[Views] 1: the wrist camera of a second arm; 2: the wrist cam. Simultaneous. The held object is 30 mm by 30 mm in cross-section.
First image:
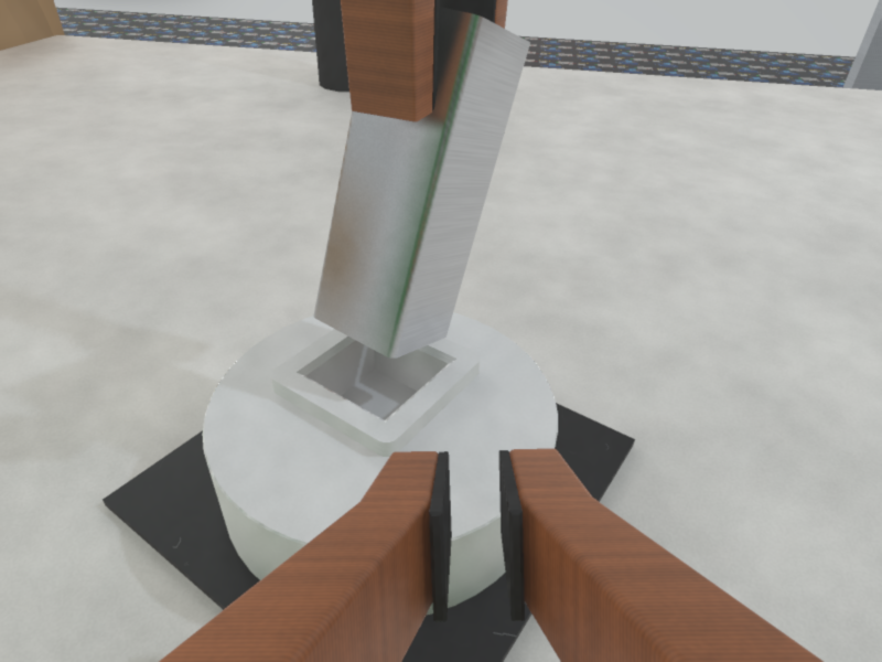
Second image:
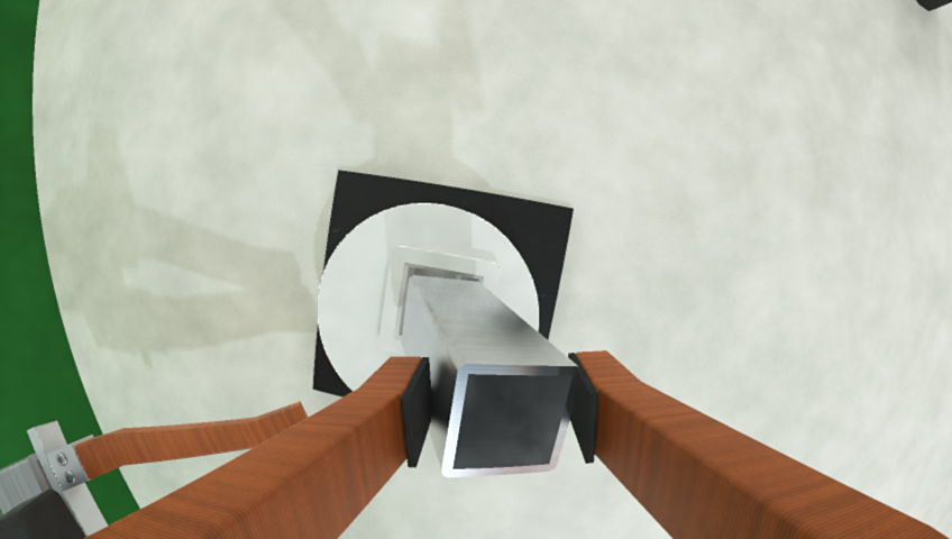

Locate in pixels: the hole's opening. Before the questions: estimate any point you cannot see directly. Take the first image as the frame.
(378, 365)

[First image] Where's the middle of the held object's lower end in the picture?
(382, 326)

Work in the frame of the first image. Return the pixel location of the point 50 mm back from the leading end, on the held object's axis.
(422, 157)

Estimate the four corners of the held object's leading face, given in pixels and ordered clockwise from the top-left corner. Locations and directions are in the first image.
(310, 315), (373, 299), (449, 336), (392, 359)

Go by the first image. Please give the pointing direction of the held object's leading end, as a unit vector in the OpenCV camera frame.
[-0.25, 0.89, 0.37]

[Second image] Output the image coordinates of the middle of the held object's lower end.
(441, 314)

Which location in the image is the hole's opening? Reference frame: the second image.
(437, 308)

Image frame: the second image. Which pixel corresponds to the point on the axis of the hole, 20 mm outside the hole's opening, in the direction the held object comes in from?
(430, 318)

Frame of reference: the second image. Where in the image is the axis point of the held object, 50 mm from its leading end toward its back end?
(474, 365)

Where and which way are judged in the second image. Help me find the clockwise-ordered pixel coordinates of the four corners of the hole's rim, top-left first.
(407, 267), (479, 279), (466, 349), (397, 336)

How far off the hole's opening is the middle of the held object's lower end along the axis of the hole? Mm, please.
12 mm

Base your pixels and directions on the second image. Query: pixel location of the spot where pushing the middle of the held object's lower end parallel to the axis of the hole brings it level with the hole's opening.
(445, 308)

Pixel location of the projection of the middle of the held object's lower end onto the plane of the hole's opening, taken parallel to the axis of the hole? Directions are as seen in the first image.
(383, 358)

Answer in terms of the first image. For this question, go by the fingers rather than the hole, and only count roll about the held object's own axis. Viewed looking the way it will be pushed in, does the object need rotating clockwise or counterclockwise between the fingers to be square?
counterclockwise

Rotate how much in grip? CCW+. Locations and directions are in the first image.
+11.7°

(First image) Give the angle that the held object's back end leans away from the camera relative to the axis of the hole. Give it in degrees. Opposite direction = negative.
12.2

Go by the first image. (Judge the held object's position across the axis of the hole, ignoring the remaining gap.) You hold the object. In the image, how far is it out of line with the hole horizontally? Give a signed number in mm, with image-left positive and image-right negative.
-2 mm

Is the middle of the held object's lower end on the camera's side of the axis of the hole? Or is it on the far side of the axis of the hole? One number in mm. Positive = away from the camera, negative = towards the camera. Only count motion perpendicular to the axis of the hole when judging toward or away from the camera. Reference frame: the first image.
3

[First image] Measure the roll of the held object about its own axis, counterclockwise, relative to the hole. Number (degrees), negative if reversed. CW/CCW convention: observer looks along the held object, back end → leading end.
1.3

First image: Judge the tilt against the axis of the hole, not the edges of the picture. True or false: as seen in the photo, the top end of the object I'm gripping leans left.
False

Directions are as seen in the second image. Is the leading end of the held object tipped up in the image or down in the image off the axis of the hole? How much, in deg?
Up, 5.9°

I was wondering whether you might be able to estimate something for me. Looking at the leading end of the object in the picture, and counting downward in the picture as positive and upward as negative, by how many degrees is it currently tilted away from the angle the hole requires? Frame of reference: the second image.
-5.9°
